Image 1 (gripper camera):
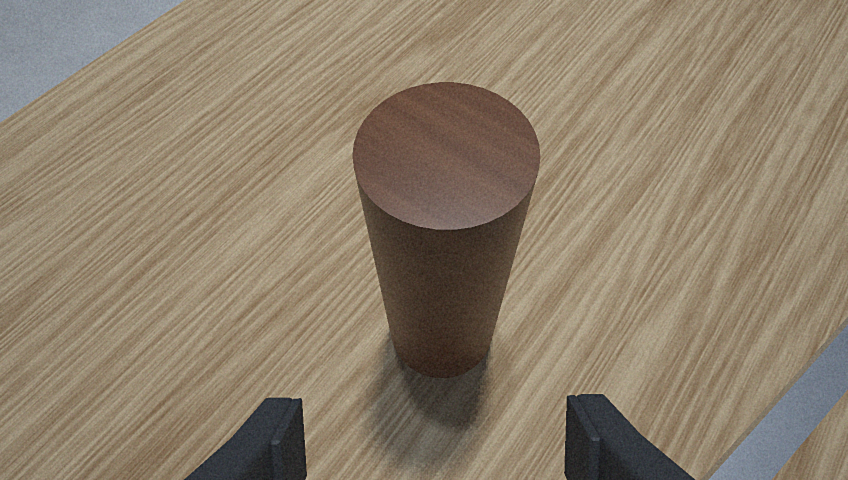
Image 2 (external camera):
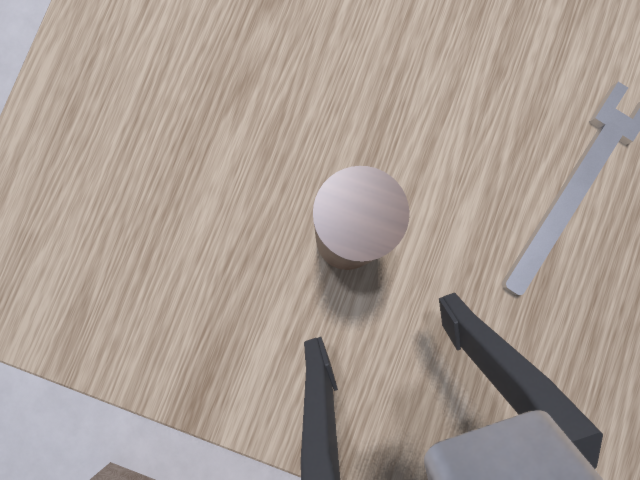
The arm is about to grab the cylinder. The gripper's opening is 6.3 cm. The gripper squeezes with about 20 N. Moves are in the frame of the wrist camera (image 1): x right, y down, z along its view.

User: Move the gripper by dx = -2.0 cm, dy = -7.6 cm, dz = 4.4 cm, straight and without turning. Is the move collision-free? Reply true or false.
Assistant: false
